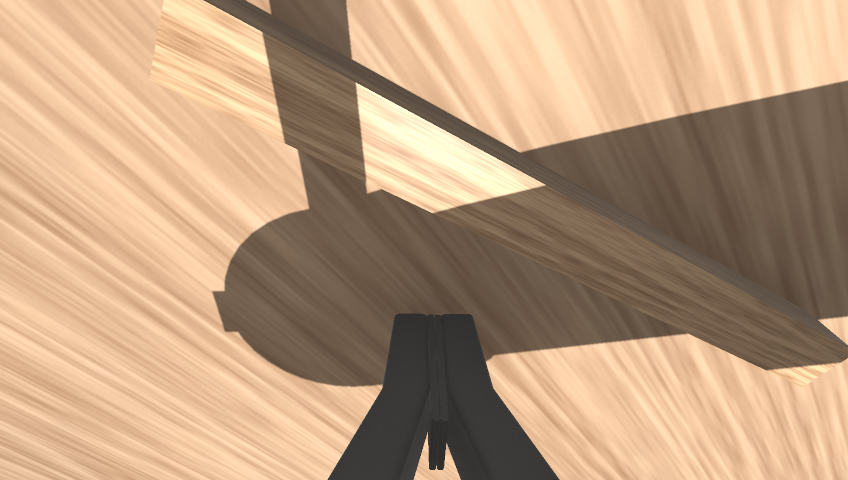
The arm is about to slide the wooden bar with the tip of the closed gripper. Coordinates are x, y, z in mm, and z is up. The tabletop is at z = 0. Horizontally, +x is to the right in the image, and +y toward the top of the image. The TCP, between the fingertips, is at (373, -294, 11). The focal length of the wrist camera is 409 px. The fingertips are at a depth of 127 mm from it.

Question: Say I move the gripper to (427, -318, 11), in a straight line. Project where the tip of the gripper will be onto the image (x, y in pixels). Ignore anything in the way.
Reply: (590, 386)

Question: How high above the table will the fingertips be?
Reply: 11 mm

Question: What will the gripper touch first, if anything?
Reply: Nothing

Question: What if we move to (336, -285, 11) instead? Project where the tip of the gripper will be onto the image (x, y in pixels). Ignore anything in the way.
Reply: (310, 320)

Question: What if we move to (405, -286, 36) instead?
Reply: (568, 387)
